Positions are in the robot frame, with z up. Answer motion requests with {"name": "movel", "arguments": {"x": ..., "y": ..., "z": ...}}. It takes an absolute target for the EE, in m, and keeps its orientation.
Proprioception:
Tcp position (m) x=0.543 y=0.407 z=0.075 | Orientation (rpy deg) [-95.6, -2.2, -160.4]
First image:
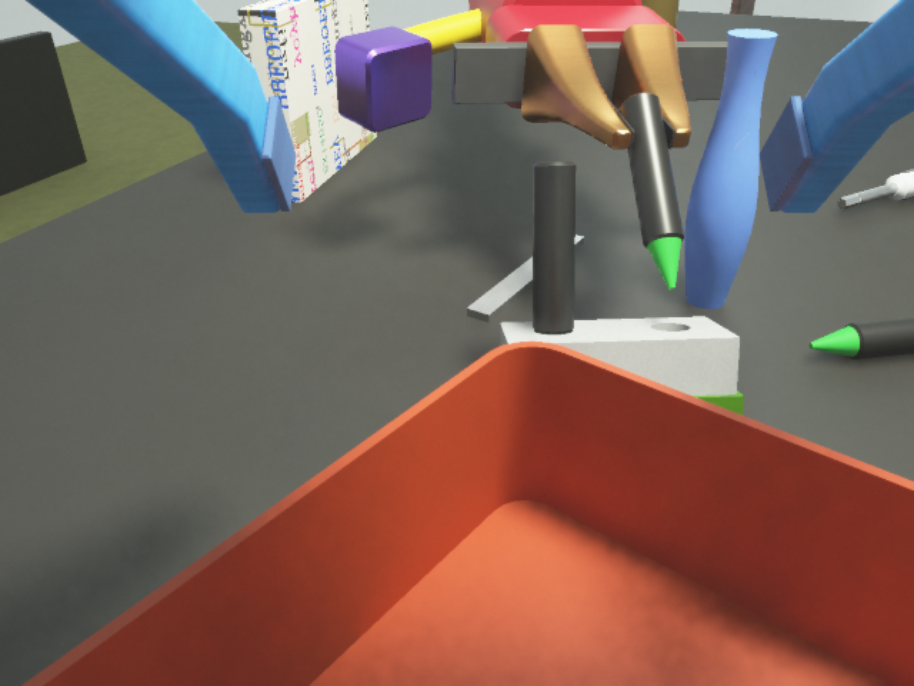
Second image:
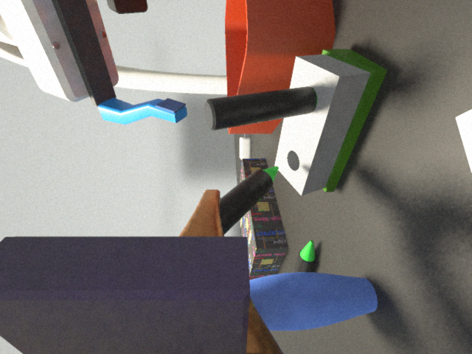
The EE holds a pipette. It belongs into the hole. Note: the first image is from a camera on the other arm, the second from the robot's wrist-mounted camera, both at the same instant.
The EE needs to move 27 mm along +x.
{"name": "movel", "arguments": {"x": 0.570, "y": 0.407, "z": 0.075}}
